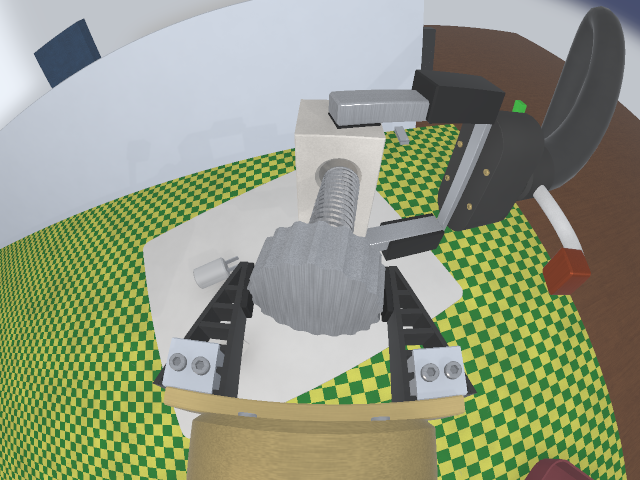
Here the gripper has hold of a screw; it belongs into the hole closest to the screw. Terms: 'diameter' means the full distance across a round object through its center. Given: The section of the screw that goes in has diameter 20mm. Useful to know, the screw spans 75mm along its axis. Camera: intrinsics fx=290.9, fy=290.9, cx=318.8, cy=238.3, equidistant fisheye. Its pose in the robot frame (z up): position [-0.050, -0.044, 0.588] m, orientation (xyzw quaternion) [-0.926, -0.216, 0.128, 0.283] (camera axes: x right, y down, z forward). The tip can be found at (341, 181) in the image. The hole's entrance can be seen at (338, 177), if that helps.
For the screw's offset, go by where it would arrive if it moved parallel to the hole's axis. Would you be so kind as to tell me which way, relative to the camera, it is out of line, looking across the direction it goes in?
Away from the camera
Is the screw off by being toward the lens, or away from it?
Away from the lens, 1 mm.
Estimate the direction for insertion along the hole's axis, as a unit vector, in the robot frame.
[-0.46, 0.89, -0.05]
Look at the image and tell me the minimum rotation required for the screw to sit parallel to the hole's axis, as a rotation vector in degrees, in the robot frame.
[5, 3, 9]
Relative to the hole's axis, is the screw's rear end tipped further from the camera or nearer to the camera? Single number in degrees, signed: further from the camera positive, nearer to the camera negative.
-5.4
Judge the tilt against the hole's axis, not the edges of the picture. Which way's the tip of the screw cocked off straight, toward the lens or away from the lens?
Away
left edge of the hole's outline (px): (318, 178)
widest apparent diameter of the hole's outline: 39 px
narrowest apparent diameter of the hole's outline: 30 px
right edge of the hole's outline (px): (357, 176)
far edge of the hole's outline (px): (339, 191)
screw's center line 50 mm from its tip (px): (325, 253)
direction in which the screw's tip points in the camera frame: [0.18, -0.72, 0.67]
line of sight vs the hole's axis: 39.3°
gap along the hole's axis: 2 mm
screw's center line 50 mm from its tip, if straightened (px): (344, 261)
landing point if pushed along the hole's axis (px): (341, 179)
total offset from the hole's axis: 2 mm
